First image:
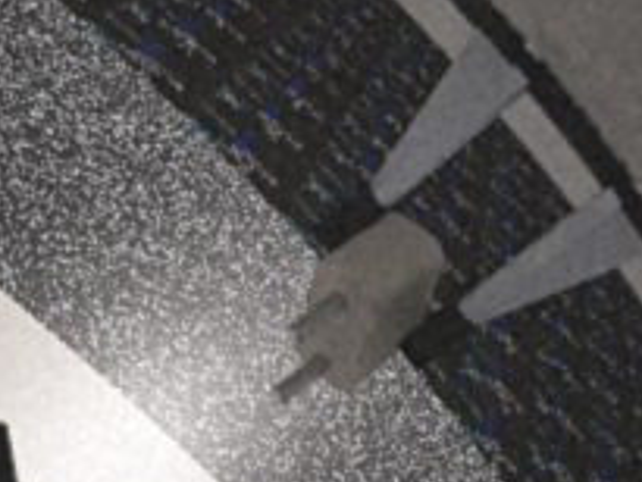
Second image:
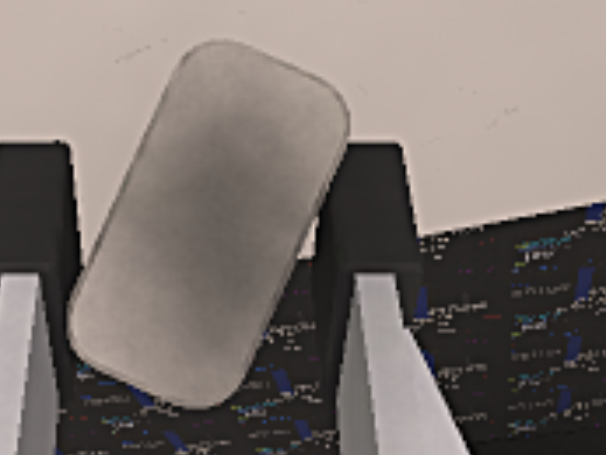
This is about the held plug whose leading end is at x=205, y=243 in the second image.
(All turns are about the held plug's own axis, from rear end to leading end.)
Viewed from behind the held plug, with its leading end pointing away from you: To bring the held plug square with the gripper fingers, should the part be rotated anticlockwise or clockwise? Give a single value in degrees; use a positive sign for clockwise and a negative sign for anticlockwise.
-24

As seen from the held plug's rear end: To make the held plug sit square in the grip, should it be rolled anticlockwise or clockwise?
Anticlockwise

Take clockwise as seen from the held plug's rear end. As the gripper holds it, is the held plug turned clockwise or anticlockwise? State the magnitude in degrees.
Clockwise, 24 degrees
